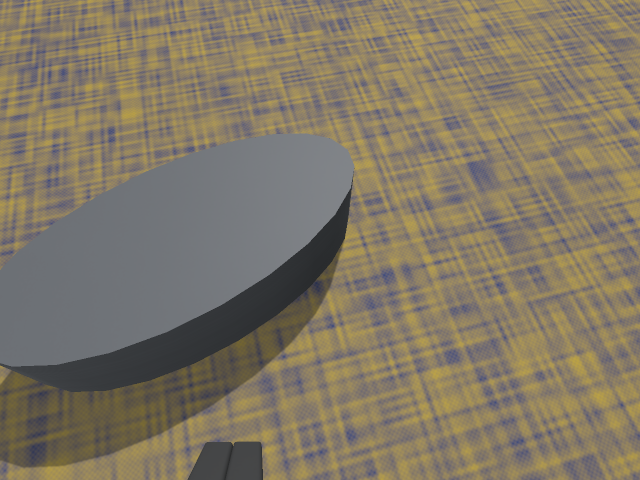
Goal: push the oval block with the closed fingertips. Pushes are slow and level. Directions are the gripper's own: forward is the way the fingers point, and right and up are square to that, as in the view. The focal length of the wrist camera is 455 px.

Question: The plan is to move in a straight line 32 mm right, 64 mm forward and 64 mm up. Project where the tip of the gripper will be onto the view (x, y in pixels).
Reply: (339, 201)

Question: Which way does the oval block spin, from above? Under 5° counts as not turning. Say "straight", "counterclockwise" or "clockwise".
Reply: counterclockwise
